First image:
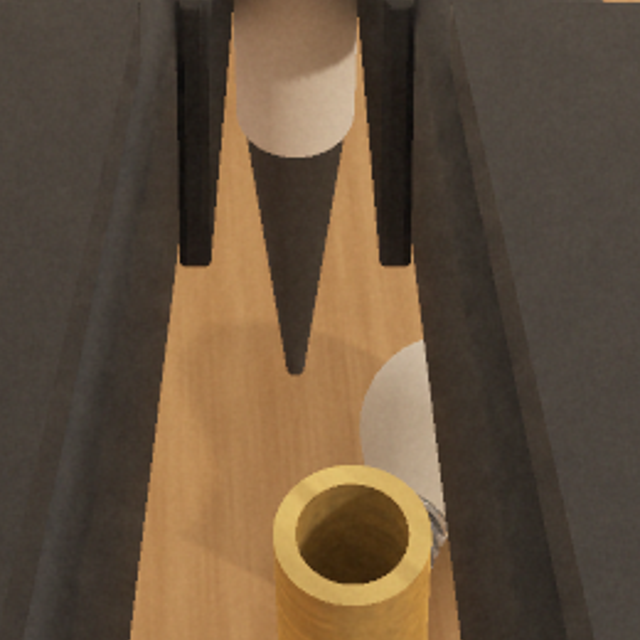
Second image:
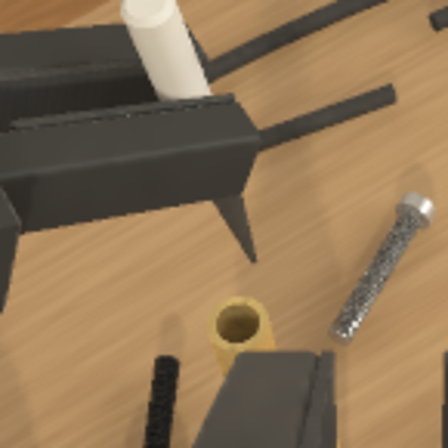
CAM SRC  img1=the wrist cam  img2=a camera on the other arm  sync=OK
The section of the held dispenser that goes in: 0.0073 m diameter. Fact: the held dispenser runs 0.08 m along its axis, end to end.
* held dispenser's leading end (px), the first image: (295,368)
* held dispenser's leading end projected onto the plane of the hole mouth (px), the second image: (261,290)
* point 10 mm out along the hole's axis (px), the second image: (230,299)
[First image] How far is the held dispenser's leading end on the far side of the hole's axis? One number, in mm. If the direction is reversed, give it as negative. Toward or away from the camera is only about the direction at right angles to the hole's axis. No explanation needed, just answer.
8.1
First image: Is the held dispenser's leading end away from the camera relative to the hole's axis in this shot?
yes
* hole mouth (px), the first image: (352,533)
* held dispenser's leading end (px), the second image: (253,260)
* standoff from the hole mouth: 12.0 mm
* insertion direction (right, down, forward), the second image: [0.03, 0.41, 0.91]
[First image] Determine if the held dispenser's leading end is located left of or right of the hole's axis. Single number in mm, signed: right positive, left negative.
-4.5
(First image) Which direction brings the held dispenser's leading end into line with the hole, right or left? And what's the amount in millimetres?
4.5 mm right
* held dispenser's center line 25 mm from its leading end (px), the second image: (227,197)
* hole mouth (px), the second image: (237,323)
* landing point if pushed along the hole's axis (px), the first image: (297,450)
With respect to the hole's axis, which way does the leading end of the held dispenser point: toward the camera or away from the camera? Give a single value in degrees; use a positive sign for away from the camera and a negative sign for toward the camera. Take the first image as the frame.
5
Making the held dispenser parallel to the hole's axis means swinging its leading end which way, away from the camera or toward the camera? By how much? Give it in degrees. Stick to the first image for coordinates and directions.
5° toward
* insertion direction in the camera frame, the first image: [0.02, 0.73, 0.68]
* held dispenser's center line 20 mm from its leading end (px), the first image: (295,230)
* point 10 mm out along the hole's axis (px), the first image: (352,466)
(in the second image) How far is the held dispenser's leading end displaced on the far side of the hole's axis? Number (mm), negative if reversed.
6.5
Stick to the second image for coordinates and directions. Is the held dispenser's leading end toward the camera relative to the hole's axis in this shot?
no
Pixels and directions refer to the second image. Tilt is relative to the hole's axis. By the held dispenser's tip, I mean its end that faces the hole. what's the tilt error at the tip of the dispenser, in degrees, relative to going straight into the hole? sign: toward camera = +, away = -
-2°
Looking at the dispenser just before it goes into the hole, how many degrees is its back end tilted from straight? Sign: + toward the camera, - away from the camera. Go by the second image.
+2°
